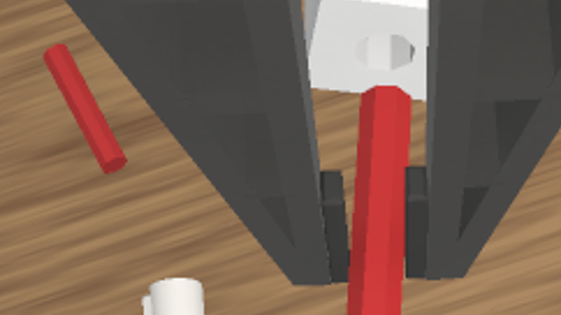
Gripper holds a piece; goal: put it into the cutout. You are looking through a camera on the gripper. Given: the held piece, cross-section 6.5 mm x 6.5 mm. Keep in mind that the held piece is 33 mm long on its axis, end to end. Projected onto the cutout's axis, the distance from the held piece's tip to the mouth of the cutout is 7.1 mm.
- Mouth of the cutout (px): (384, 52)
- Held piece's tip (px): (386, 102)
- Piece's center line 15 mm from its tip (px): (380, 204)
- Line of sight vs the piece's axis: 53°
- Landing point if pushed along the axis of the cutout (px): (386, 53)
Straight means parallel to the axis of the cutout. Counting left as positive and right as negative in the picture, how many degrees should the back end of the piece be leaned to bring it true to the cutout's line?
-3°
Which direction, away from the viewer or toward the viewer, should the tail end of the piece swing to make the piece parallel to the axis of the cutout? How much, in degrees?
Away, 4°
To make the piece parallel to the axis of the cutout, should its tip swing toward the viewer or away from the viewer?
Toward
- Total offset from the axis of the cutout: 0 mm
